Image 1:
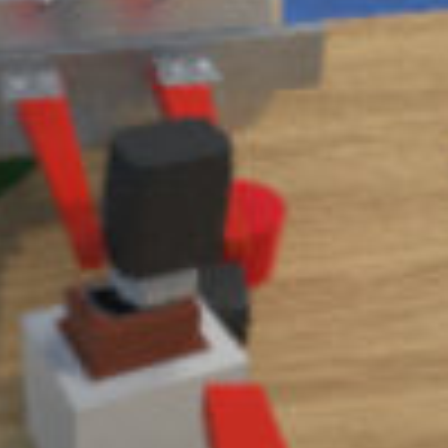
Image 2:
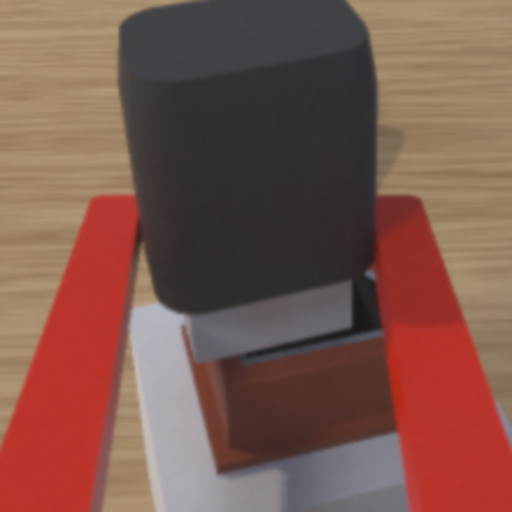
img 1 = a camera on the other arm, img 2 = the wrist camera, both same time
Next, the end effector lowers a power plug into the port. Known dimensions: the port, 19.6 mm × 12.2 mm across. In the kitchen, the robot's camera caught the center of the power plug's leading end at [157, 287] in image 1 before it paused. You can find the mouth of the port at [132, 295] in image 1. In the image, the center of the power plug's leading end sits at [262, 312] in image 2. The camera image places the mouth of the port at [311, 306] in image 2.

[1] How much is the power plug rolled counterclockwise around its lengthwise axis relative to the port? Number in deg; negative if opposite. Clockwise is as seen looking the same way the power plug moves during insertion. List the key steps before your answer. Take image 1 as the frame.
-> Across its leading end, its midline runs from [120, 295] to [194, 278]
Matched to the port, that would run from [120, 295] to [194, 278]
So it's rolled about 0°
Answer: 0
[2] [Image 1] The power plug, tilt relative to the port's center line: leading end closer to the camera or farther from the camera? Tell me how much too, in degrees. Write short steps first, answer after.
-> Leading end at [157, 287]
30 mm back along its center line: [168, 178]
If it were straight, that would be at [161, 177]
The difference has a component of 1.3 px closer to the camera
At about 2.39 px/mm, that's 1.3 / 2.39 = 0.5 mm
Its upper end leans asin(0.5 / 30) = 1° that way, so its leading end points farther from the camera
Answer: 1° farther
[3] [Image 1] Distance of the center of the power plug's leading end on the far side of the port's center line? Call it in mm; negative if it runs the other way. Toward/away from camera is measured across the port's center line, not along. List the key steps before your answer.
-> Image 1: leading end at [157, 287], port at [132, 295]
Image 2: leading end at [262, 312], port at [311, 306]
Let g be the gap along the axis, d the offset away from image 1's camera, and s the offset to the right in image 1
s ≈ 5.8 mm
In image 1 it looks 2.1 mm out along the axis: 0.79 g + 0.61 d - 0.01 s = 2.1
In image 2 it looks -1.0 mm out along the axis: 0.69 g - 0.71 d + 0.1 s = -1.0
Solving: g = 0.6 mm, d = 2.8 mm
Answer: 2.8
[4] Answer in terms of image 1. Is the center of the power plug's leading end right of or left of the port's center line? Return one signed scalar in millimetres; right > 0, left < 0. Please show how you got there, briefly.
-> Leading end at [157, 287], port at [132, 295]
Gap along the axis ≈ 0.6 mm
Pushed straight in, it lands at [157, 288]
Its miss has a component of 24.7 px right
Scale that way ≈ 4.29 px/mm
Offset = 24.7 / 4.29 = 5.8 mm
Answer: 5.8
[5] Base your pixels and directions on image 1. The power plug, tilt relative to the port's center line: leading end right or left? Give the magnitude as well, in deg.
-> 3° left
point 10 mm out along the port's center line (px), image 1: [133, 260]
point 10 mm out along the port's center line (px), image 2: [312, 246]
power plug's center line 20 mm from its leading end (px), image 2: [252, 183]
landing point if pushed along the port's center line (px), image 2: [262, 315]
